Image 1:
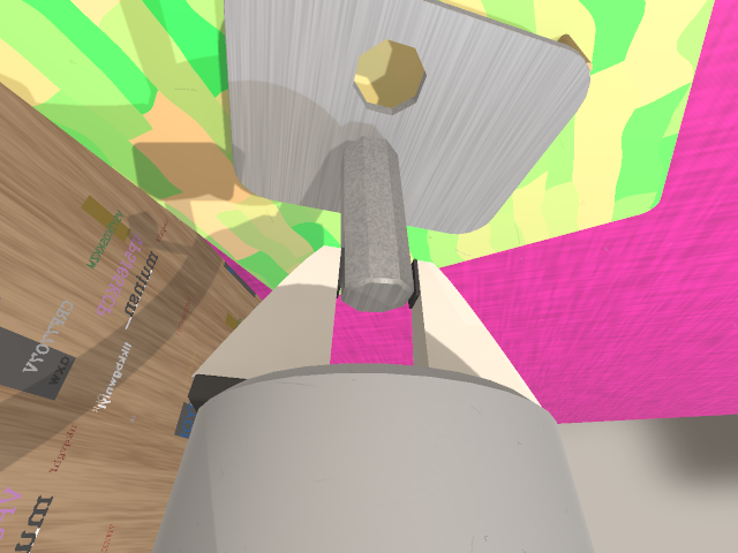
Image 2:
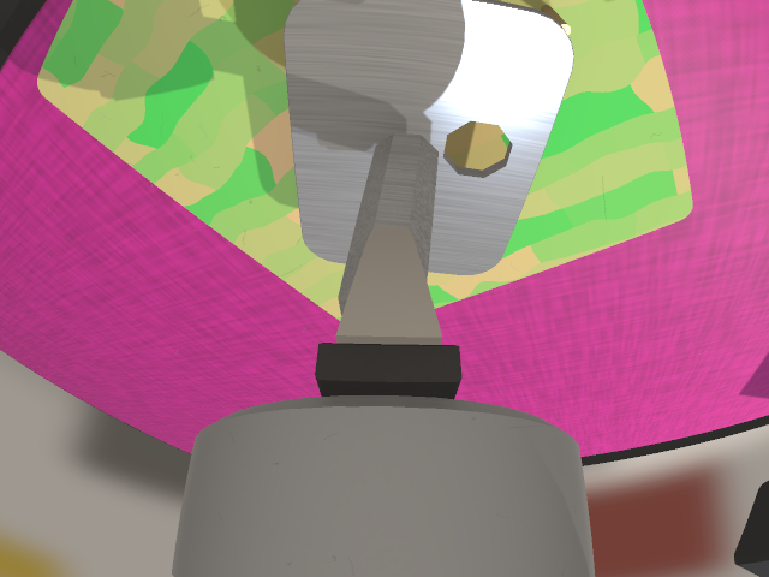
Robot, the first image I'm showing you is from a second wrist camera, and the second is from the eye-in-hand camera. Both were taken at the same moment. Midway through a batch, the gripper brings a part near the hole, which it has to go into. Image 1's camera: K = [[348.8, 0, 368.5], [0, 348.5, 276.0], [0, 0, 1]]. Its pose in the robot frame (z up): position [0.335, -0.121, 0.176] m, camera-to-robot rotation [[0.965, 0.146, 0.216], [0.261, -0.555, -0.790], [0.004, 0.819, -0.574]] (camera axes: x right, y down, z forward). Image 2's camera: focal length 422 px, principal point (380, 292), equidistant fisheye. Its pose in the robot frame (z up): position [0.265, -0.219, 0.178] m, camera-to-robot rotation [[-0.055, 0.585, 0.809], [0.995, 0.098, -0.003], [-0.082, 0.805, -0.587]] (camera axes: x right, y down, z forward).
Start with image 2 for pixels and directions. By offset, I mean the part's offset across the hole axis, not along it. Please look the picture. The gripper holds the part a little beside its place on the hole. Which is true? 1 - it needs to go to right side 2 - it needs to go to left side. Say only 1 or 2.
1
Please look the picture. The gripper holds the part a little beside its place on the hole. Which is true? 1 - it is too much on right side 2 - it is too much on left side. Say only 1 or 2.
2
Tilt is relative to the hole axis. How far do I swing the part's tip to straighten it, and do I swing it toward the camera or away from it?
2°, away from the camera
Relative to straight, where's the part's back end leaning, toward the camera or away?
It's leaning away from the camera.
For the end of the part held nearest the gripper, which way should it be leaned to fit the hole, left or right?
right
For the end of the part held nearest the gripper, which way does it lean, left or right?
left
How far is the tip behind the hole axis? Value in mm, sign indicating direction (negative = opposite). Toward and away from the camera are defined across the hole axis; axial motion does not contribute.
-6.3
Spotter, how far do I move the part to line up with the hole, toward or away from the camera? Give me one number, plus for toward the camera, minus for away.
-6.3 mm
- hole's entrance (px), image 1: (389, 80)
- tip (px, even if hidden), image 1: (368, 158)
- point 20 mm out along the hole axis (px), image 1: (391, 107)
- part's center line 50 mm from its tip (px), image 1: (374, 250)
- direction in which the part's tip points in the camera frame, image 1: [-0.04, -0.86, 0.51]
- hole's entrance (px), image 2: (477, 150)
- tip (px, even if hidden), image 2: (406, 156)
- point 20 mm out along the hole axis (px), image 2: (482, 180)
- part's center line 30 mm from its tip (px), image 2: (397, 212)
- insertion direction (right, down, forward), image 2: [0.08, -0.81, 0.59]
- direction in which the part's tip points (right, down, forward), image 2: [0.15, -0.83, 0.54]
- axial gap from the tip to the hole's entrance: 11.6 mm
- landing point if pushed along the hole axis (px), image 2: (407, 140)
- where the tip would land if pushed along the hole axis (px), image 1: (368, 142)
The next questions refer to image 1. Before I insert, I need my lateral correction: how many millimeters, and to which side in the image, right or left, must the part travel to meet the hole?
9.7 mm, right
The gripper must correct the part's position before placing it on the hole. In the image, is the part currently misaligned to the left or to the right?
To the left
